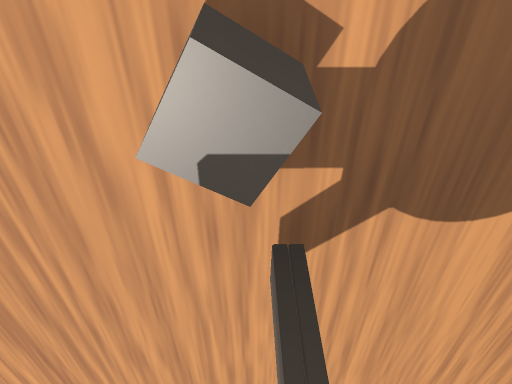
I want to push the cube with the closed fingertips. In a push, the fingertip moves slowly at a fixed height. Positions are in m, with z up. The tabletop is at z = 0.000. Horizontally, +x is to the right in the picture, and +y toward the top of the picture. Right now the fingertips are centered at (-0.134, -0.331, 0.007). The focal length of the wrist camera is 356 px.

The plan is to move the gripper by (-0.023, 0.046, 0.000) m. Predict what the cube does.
It slides, and turns clockwise by about 40° (seen from above).

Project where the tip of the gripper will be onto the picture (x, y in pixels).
(167, 89)

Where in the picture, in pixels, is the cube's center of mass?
(227, 106)
